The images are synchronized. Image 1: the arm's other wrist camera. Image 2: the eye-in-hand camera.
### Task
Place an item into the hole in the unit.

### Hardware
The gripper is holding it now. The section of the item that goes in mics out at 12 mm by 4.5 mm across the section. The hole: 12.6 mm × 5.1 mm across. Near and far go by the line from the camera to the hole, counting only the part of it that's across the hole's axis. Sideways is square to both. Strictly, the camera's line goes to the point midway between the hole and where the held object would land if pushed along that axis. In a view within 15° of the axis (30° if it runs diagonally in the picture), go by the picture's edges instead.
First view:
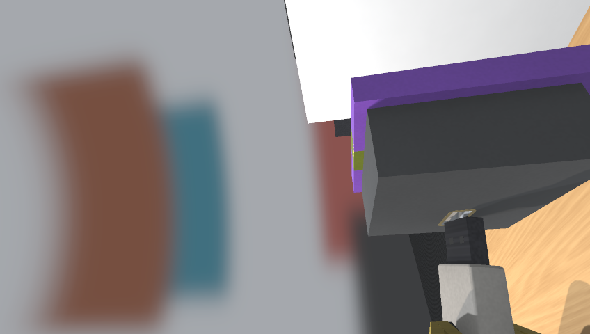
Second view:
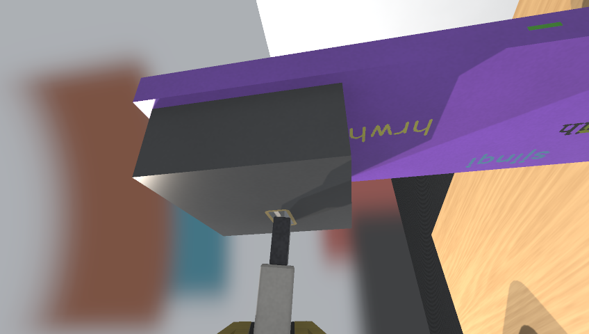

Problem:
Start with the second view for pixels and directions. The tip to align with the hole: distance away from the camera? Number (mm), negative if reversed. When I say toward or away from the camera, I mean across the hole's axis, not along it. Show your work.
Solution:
The second view: tip at (282,220), hole at (281,218)
The first view: tip at (462,220), hole at (455,218)
Let g be the gap along the axis, d the offset away from the second view's camera, and s the offset to the right in the second view
s ≈ 0.3 mm
In the second view it looks 0.5 mm out along the axis: 0.95 g + 0.31 d = 0.5
In the first view it looks 1.4 mm across the axis (right is positive): -0.54 d + 0.84 s = 1.4
Solving: g = 1.2 mm, d = -2.1 mm
Answer: 2.1
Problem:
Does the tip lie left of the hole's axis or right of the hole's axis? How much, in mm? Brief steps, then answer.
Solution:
Tip at (282,220), hole at (281,218)
Gap along the axis ≈ 1.3 mm
Pushed straight in, it lands at (282,215)
Its miss has a component of 1.1 px right
Scale that way ≈ 3.46 px/mm
Offset = 1.1 / 3.46 = 0.3 mm
Answer: right, 0.3 mm
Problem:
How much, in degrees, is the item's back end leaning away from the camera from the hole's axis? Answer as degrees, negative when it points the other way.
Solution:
10
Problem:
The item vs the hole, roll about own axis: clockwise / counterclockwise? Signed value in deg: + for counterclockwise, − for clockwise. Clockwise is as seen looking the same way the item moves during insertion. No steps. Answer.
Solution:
-11
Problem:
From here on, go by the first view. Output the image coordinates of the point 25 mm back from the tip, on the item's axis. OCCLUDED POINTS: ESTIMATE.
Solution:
(473,318)
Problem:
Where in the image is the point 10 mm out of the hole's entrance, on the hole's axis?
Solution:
(465,253)
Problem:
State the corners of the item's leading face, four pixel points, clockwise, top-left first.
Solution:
(443,222), (466,216), (483,217), (458,223)
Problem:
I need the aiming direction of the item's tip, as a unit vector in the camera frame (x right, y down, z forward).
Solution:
[0.07, -0.94, 0.32]
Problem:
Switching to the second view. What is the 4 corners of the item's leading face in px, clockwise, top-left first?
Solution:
(273,216), (290,217), (291,223), (276,222)
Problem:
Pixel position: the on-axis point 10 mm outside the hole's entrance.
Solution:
(281,253)
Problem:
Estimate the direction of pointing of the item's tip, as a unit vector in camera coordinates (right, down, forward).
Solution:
[0.07, -0.94, 0.32]
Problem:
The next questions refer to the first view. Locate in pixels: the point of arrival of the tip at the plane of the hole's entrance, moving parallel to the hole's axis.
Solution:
(460,215)
